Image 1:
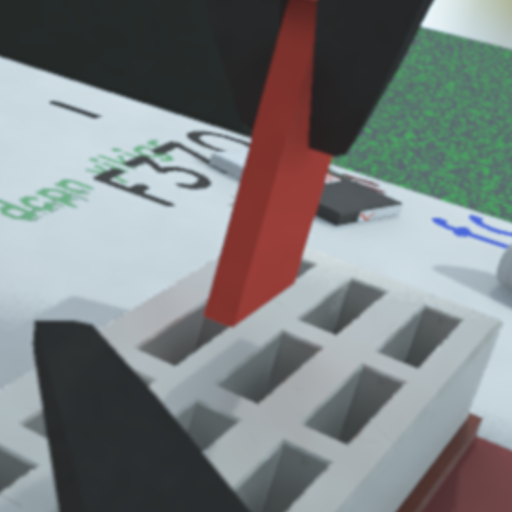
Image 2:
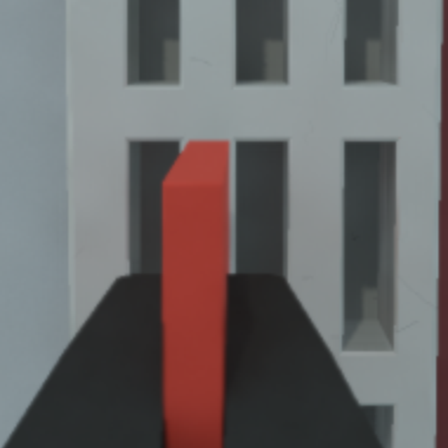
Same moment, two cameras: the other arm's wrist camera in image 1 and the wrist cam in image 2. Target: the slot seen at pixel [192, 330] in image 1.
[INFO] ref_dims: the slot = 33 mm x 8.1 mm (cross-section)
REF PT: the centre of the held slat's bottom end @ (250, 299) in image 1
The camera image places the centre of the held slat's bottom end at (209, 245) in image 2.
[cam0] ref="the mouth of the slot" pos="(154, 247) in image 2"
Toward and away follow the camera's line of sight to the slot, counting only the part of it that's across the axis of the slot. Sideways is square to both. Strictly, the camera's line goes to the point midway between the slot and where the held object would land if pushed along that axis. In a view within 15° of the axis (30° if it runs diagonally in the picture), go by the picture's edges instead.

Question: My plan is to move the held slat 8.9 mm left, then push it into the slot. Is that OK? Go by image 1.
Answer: Yes. It's already straight, so go ahead.
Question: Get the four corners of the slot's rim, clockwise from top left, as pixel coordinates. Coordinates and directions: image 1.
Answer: (136, 347), (208, 300), (244, 314), (174, 365)
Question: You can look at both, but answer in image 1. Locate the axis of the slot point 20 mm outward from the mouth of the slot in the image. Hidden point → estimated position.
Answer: (217, 240)
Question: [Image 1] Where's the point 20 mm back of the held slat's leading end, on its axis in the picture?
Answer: (277, 205)
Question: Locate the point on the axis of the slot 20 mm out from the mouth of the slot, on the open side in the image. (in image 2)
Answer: (145, 270)
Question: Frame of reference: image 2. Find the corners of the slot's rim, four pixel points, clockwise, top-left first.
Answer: (127, 141), (180, 141), (181, 352), (129, 352)
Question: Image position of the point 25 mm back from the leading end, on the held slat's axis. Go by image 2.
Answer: (204, 274)
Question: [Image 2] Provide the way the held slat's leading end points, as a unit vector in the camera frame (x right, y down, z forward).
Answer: [0.01, -0.09, 1.00]
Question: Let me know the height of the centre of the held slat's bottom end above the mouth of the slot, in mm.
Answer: 10.1
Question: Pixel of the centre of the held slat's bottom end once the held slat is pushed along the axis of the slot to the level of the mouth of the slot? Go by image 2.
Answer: (211, 234)
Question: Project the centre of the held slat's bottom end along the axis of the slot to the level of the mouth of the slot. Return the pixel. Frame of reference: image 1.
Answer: (237, 345)
